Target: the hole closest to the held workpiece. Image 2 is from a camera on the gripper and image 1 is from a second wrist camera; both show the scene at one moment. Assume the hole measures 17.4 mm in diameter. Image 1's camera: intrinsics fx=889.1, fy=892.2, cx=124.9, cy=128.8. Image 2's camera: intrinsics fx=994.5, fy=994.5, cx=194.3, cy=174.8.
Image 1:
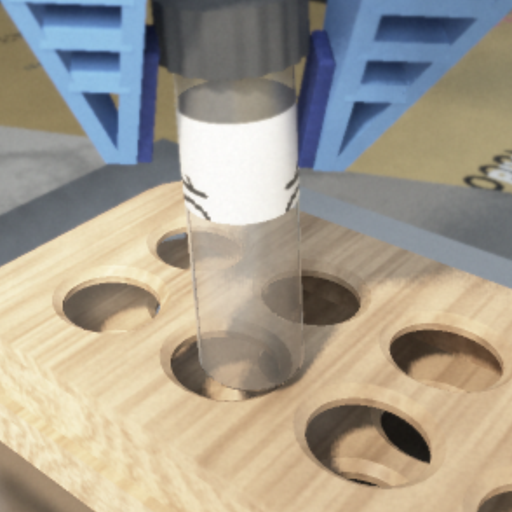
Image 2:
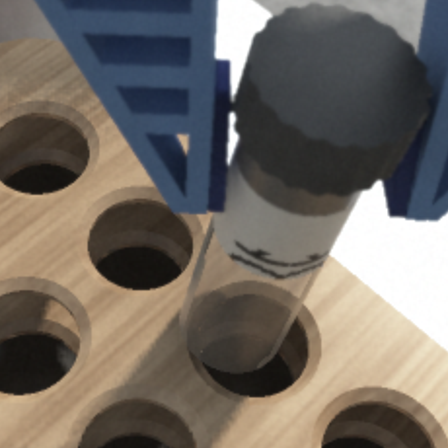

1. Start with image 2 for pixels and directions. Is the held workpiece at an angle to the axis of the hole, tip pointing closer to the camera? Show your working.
If it were straight, the held workpiece would be seen about 26° from end-on
It's seen about 29° from end-on
Its top leans 29 - 26 = 3° farther from the camera, so its tip points closer to the camera
=> Yes
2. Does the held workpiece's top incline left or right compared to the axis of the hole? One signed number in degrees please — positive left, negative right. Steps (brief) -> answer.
Tip at (230, 326)
50 mm back along its center line: (316, 128)
If it were straight, that would be at (276, 132)
The difference has a component of 37.3 px right
At about 8.86 px/mm, that's 37.3 / 8.86 = 4.2 mm
Its top leans asin(4.2 / 50) = 5° that way, so its tip points left
=> -5
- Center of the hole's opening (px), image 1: (225, 356)
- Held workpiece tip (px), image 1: (251, 359)
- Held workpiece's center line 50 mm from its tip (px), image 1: (232, 58)
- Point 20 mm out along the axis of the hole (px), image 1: (229, 247)
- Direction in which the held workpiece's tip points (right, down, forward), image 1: [0.11, 0.90, 0.42]
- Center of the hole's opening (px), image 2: (254, 340)
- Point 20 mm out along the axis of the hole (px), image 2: (272, 278)
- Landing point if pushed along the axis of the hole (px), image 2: (229, 329)
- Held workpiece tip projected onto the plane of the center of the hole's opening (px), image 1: (251, 363)
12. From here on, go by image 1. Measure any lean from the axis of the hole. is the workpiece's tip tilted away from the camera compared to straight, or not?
yes
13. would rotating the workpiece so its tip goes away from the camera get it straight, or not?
no
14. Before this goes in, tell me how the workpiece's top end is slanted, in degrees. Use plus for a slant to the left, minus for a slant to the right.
+5°
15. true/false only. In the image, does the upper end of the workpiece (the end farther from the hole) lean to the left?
true
